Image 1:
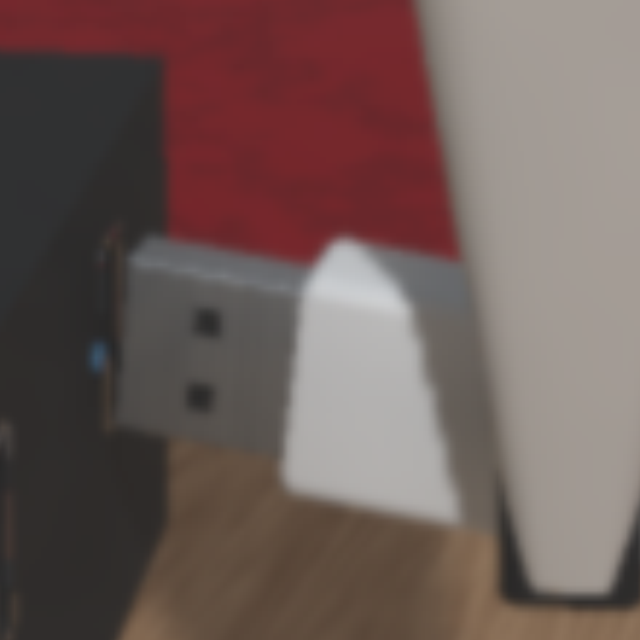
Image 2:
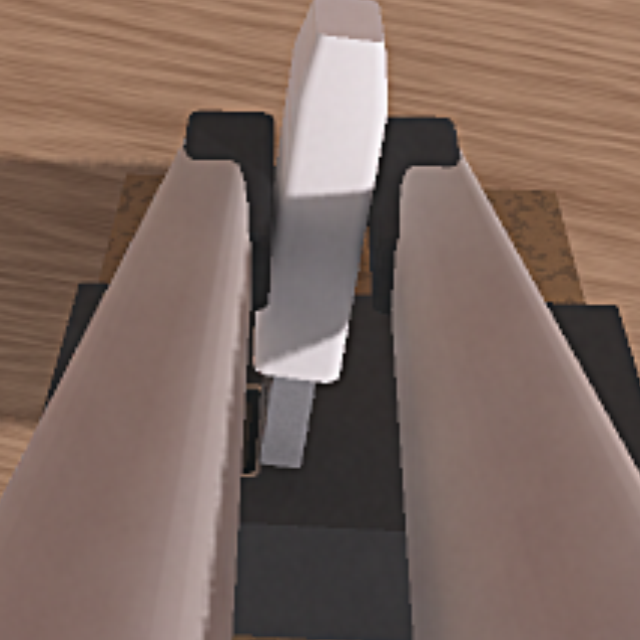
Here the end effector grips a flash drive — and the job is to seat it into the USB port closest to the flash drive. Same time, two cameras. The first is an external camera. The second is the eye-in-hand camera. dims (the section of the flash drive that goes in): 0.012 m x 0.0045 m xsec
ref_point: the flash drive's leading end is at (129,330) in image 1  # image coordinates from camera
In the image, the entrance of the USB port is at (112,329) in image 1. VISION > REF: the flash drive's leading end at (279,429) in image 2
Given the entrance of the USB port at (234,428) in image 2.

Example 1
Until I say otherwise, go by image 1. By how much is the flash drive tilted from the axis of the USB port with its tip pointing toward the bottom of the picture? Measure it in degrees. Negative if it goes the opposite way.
-7.7
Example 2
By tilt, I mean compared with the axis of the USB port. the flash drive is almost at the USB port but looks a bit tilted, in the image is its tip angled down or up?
its tip is angled up.
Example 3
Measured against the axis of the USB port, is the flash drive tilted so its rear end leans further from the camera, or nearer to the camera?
nearer
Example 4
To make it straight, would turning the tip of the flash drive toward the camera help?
Yes
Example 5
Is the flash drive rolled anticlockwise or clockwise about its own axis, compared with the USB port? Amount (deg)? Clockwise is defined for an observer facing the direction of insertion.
anticlockwise, 1.0 deg
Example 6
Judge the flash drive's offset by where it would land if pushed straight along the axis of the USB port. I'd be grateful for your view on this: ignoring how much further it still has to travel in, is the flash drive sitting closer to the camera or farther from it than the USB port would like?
closer
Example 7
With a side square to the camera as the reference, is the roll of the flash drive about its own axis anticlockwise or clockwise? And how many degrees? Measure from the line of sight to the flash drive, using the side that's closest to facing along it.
anticlockwise, 24.3 deg
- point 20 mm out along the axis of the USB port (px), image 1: (410,345)
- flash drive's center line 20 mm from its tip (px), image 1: (428,389)
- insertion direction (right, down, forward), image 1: [-0.99, -0.06, 0.16]
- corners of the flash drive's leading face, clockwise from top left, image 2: (260,390), (300,396), (300,470), (257,465)
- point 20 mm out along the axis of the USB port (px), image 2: (235,282)
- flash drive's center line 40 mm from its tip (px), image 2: (335,94)
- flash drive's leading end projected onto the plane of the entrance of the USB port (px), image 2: (279,443)
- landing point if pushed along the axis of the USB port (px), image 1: (97,329)
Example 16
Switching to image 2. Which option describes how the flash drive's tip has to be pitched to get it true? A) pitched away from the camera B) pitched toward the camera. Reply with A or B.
A
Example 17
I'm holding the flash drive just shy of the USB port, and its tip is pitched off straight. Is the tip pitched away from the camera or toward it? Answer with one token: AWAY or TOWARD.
TOWARD
